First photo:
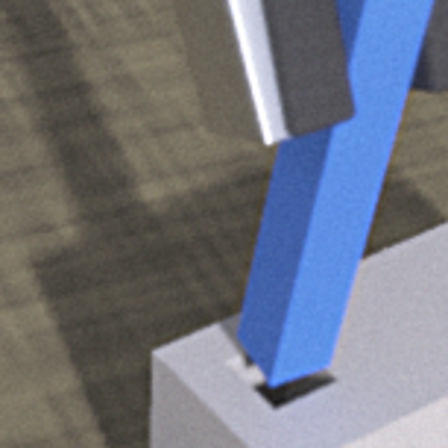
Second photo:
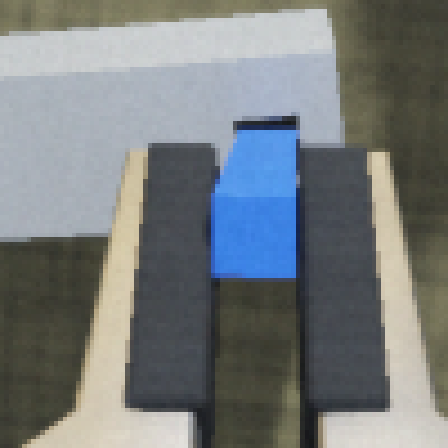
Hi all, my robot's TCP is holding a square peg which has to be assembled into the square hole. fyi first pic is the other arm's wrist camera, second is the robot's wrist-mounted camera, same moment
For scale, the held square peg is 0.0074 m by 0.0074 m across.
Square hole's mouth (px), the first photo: (283, 370)
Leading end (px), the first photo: (283, 351)
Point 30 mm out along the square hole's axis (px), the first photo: (302, 139)
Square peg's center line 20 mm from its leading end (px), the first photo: (316, 219)
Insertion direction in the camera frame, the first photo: [-0.04, 0.74, 0.67]
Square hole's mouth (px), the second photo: (268, 150)
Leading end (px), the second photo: (268, 158)
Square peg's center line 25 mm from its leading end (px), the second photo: (262, 187)
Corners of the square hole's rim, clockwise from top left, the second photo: (232, 122), (296, 116), (302, 177), (239, 182)
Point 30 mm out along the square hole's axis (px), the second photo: (266, 228)
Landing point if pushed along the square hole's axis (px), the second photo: (268, 152)
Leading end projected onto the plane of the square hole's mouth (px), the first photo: (281, 369)
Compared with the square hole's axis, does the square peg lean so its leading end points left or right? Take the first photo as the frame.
Left
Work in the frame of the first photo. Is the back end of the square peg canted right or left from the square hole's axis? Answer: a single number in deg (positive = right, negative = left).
+6
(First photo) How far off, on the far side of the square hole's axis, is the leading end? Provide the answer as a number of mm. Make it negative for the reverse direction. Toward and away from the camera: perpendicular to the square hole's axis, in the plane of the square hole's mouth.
+0.3
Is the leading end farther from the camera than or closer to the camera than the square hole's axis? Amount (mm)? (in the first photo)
0.3 mm farther
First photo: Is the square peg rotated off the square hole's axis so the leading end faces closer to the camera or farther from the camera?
Farther
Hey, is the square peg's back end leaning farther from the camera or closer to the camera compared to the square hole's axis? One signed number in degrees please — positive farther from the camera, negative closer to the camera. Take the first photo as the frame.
-7
